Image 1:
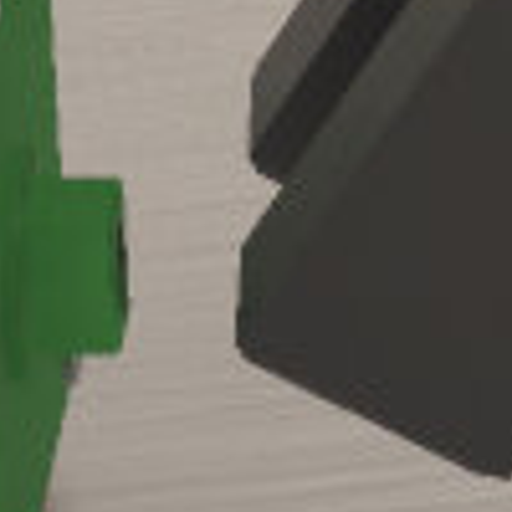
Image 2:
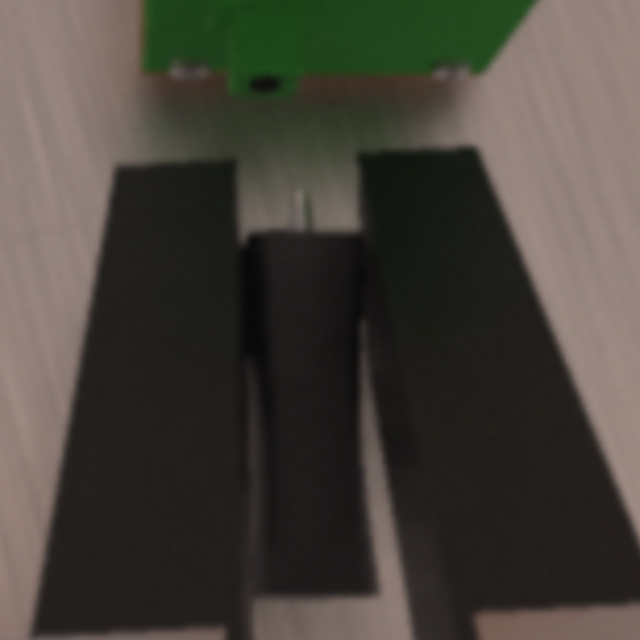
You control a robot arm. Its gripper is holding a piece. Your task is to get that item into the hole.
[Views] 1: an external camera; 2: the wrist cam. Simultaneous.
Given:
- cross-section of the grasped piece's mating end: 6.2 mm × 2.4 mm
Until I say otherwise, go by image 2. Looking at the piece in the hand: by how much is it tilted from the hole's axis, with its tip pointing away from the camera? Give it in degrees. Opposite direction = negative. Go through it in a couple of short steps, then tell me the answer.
If it were straight, the piece would be seen about 79° from end-on
It's seen about 77° from end-on
Its tail end leans 79 - 77 = 2° towards the camera, so its tip points away from the camera
Answer: 2
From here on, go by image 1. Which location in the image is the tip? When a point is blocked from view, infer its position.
(290, 251)
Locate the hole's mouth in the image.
(122, 267)
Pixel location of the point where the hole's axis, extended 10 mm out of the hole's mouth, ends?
(264, 269)
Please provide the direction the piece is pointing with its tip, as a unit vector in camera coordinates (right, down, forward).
[-1.00, 0.01, -0.02]
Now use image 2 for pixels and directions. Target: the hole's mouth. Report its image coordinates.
(265, 84)
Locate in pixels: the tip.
(300, 194)
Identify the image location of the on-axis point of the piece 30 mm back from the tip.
(306, 493)
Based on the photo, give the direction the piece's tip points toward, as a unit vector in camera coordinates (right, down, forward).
[-0.02, -0.95, 0.32]
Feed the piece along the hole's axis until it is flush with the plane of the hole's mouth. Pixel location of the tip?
(297, 85)
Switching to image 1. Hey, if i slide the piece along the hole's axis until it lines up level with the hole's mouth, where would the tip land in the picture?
(127, 247)
